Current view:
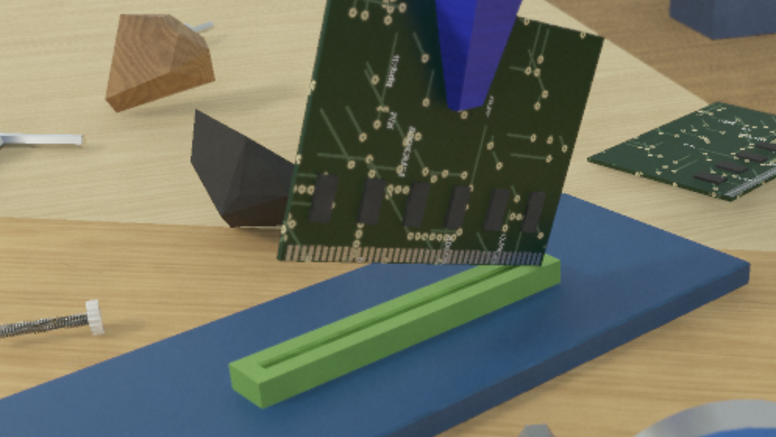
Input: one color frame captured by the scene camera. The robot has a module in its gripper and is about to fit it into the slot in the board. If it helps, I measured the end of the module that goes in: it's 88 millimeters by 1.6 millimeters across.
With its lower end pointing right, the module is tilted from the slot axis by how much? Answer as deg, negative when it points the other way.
-16.7

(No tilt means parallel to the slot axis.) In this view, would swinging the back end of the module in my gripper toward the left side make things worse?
No

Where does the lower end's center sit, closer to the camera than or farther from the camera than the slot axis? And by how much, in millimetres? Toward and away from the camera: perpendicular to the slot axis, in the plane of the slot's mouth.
Closer, 4.1 mm

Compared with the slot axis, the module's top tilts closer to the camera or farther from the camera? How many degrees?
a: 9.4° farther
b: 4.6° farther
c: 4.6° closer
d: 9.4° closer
a

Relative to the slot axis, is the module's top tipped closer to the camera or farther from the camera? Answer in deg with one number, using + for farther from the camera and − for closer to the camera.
9.4

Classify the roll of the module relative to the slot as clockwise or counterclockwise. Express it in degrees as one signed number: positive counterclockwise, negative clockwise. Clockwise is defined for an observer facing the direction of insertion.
0.5

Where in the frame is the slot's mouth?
(407, 307)

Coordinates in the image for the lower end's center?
(422, 263)

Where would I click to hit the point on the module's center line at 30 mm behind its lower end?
(450, 146)

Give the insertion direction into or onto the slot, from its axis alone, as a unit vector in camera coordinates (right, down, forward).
[0.01, 0.84, 0.54]

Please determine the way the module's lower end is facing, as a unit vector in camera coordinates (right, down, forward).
[-0.26, 0.90, 0.36]

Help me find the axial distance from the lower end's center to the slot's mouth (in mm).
14.3 mm

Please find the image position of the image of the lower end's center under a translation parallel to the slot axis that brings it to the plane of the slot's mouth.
(425, 313)
